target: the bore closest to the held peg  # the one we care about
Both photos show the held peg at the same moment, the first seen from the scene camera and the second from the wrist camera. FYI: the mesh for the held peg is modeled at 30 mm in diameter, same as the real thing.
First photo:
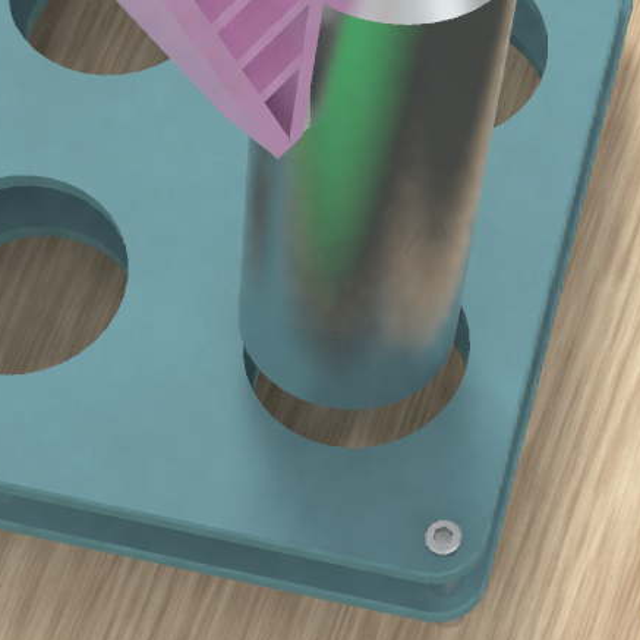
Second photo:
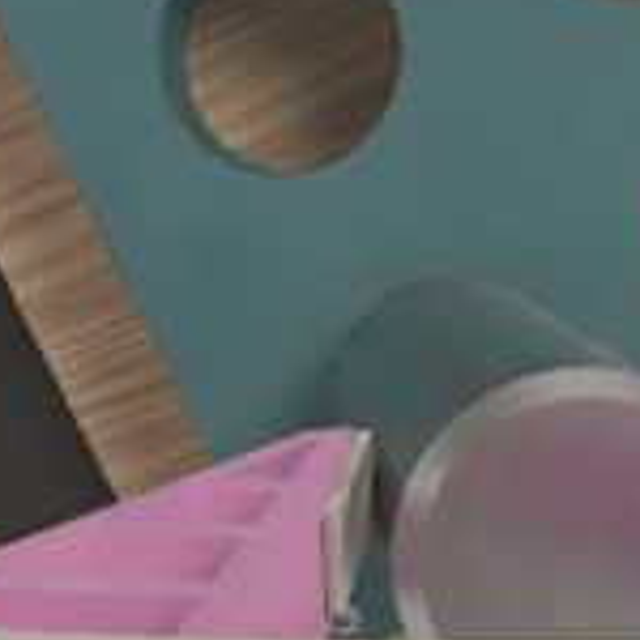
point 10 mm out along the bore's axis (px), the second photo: (449, 414)
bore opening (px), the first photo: (356, 344)
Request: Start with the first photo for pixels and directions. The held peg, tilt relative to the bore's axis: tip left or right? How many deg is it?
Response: 8.3° left
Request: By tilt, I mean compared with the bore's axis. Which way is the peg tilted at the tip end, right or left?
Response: Left
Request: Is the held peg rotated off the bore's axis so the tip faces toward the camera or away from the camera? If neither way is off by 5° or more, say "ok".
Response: toward
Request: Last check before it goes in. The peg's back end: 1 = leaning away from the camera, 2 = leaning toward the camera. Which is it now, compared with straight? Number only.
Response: 1
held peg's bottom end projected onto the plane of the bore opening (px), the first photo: (348, 339)
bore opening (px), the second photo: (454, 401)
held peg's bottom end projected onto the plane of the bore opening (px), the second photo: (453, 390)
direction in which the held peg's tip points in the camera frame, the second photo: [-0.19, -0.06, 0.98]
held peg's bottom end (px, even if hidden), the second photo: (451, 395)
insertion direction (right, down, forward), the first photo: [0.01, 0.37, 0.93]
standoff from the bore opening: 4 mm
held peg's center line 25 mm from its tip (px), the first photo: (359, 214)
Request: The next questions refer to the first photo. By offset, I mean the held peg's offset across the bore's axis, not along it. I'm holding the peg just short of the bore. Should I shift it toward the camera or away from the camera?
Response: I should shift it toward the camera.
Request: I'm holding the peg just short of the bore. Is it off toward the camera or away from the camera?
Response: It's off away from the camera.
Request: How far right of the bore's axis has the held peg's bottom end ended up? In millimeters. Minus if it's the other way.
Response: -1
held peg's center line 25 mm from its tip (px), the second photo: (481, 432)
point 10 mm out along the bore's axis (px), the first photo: (352, 310)
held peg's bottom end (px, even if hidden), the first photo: (346, 326)
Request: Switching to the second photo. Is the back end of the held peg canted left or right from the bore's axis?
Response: right
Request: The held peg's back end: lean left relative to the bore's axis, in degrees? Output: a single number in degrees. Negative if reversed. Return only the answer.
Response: -11.0
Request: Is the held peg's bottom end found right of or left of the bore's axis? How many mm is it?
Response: 0 mm
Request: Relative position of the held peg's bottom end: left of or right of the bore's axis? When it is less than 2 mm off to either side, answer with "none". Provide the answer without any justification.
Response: none
